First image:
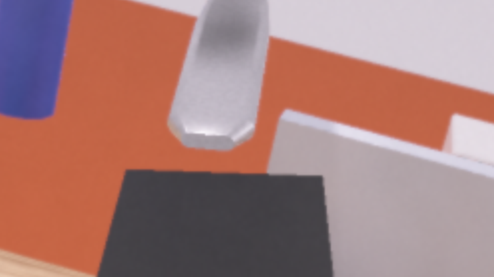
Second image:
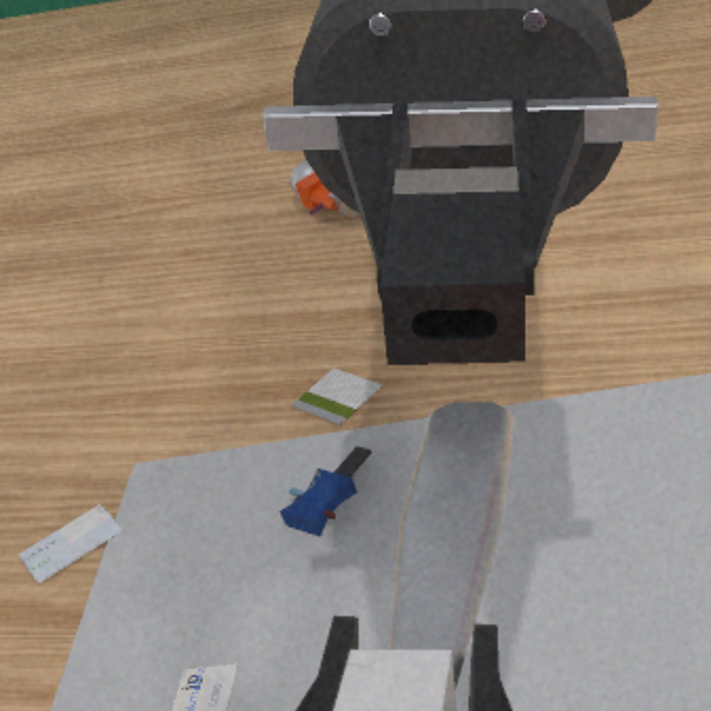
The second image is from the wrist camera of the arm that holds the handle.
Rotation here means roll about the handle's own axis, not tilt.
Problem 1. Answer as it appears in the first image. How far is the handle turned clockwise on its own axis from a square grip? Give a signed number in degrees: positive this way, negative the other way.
7

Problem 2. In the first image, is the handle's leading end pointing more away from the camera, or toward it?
Toward
